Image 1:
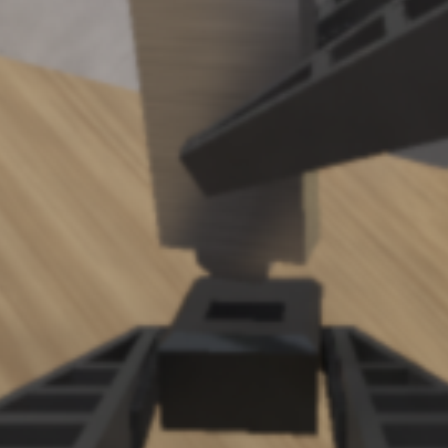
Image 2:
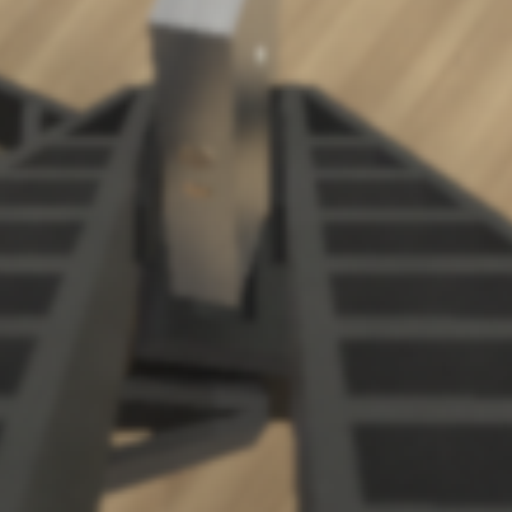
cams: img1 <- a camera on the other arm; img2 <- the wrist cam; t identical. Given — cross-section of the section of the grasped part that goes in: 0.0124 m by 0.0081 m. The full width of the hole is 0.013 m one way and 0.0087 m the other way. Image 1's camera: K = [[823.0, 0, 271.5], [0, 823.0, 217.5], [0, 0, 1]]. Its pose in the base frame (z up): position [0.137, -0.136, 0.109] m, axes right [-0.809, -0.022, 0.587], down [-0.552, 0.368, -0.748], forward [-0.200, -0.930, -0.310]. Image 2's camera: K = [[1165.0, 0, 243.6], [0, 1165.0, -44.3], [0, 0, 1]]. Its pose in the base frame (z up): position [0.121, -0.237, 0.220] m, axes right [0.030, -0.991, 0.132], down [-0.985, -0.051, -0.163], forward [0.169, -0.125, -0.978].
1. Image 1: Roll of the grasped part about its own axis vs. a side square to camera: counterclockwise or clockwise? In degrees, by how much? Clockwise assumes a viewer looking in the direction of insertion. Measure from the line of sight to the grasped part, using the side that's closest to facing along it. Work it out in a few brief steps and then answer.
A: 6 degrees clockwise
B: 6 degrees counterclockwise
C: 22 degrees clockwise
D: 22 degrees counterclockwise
Across its tip, its midline runs from (218, 269) to (266, 275)
Square to the camera, that would run from (216, 274) to (267, 270)
So it's rolled about 22° clockwise
So: C
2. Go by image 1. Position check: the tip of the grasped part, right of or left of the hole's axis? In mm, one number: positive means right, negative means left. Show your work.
Tip at (241, 272), hole at (245, 311)
Gap along the axis ≈ 7.3 mm
Pushed straight in, it lands at (242, 314)
Its miss has a component of 3.5 px left
Scale that way ≈ 6.02 px/mm
Offset = 3.5 / 6.02 = 0.6 mm
So: -0.6
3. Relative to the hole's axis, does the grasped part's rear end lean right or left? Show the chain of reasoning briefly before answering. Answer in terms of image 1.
Tip at (241, 272)
30 mm back along its center line: (229, 98)
If it were straight, that would be at (239, 87)
The difference has a component of 9.7 px left
At about 6.68 px/mm, that's 9.7 / 6.68 = 1.5 mm
Its rear end leans asin(1.5 / 30) = 3° that way, so its tip points right
So: left
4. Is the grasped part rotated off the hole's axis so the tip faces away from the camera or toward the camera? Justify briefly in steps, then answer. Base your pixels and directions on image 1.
If it were straight, the grasped part would be seen about 72° from end-on
It's seen about 57° from end-on
Its rear end leans 72 - 57 = 15° toward the camera, so its tip points away from the camera
So: away
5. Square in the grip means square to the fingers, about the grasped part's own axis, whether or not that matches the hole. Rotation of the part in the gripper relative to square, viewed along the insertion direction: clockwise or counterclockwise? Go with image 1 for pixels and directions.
Clockwise
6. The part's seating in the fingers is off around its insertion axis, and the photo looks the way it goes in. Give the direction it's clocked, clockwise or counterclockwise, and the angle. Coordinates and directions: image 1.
clockwise, 13°
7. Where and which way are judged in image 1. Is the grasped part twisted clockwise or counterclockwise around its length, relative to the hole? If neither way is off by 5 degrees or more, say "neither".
clockwise
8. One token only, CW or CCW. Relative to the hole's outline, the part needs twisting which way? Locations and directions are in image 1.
CCW
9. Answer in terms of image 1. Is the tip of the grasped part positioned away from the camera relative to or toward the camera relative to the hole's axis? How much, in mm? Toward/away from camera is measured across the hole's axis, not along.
toward, 1.3 mm
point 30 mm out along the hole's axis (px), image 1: (243, 132)
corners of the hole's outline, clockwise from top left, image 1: (211, 300), (286, 302), (282, 321), (203, 319)
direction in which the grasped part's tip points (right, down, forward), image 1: [0.04, 0.87, 0.48]
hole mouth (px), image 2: (226, 276)
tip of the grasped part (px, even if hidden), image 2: (228, 244)
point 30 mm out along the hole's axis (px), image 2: (282, 149)
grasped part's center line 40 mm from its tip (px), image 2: (222, 41)
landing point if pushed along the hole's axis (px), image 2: (216, 272)
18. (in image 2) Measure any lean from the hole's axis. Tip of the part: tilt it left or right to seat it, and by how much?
Left by 14°
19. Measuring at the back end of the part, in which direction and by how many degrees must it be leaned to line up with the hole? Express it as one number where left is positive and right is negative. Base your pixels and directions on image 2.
-14°
